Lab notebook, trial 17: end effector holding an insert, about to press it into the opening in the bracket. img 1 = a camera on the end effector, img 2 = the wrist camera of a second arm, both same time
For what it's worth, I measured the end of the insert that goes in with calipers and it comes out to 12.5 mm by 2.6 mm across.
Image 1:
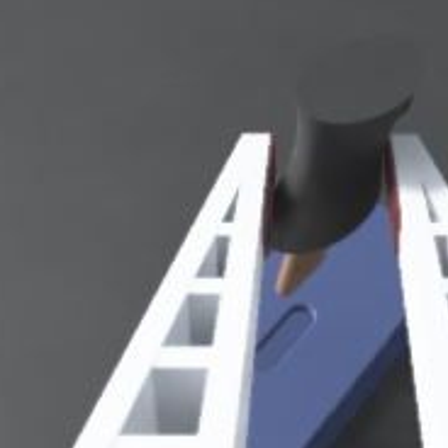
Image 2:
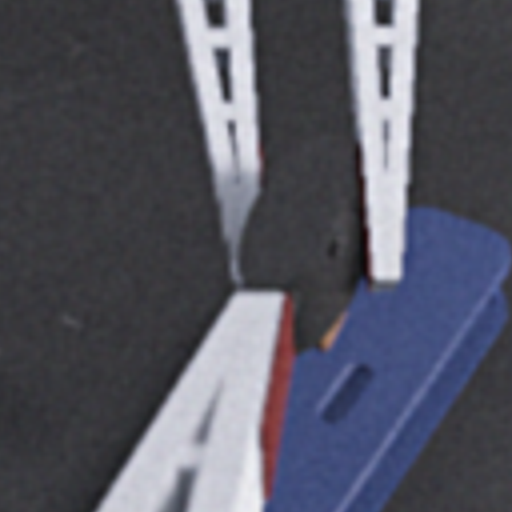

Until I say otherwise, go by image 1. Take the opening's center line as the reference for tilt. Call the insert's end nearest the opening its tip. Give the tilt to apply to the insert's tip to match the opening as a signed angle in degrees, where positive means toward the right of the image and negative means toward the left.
+9°
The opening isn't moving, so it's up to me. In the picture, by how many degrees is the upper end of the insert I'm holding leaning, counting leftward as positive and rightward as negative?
-9°
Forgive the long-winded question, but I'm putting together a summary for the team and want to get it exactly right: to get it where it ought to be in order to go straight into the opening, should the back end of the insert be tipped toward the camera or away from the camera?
Toward
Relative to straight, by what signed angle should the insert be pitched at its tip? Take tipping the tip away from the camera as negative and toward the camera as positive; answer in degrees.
-15°
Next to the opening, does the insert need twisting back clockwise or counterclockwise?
clockwise
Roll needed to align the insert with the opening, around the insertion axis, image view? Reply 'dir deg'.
cw 4
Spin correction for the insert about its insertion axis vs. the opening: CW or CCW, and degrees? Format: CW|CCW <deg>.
CW 4
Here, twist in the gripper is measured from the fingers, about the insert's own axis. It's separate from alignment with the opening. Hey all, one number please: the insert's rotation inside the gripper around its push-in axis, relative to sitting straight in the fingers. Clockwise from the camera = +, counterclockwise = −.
29°
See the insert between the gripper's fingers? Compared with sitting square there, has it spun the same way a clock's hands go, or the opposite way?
It has spun the same way as a clock's hands, by 29°.
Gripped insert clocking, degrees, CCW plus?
-29°
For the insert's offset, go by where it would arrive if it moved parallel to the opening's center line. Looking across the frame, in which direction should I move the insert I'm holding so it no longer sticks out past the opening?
To the left.
